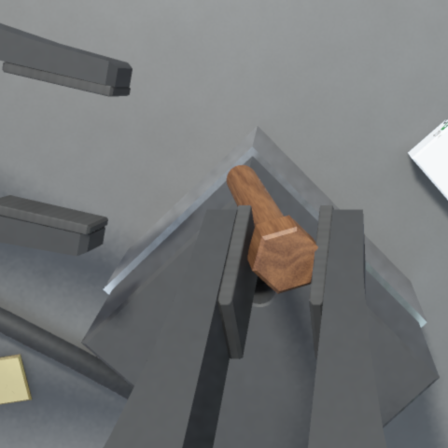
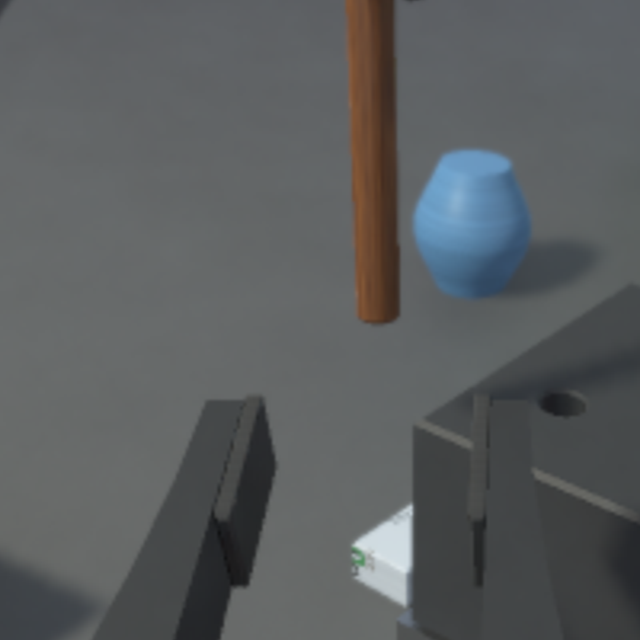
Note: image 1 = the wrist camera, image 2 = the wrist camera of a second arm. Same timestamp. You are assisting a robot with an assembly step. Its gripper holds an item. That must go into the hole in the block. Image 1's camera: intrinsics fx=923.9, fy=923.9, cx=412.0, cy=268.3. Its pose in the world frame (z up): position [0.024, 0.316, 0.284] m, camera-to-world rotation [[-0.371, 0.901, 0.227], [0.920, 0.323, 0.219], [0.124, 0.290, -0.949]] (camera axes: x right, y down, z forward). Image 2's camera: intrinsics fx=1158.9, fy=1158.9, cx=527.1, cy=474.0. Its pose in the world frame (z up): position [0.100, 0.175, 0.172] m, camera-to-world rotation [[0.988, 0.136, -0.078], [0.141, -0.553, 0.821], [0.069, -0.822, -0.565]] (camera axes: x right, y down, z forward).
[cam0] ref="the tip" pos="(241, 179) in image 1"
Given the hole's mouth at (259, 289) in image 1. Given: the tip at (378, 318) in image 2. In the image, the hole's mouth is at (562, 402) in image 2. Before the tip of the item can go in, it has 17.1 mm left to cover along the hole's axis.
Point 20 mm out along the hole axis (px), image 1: (256, 319)
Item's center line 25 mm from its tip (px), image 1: (256, 206)
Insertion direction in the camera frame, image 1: [-0.12, -0.29, 0.95]
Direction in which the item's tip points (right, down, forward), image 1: [-0.28, -0.28, 0.92]
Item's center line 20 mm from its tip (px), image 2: (375, 176)
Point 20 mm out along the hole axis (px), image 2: (574, 286)
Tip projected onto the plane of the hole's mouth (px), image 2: (379, 420)
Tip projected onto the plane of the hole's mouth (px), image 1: (245, 164)

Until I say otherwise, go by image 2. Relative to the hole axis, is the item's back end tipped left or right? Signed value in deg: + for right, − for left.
-2

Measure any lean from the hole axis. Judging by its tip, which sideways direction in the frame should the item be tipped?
Left

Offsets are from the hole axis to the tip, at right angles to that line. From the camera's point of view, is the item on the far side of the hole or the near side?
The near side

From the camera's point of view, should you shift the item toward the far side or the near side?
The far side

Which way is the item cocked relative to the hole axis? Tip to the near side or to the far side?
Near side

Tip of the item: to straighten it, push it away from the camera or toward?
Away
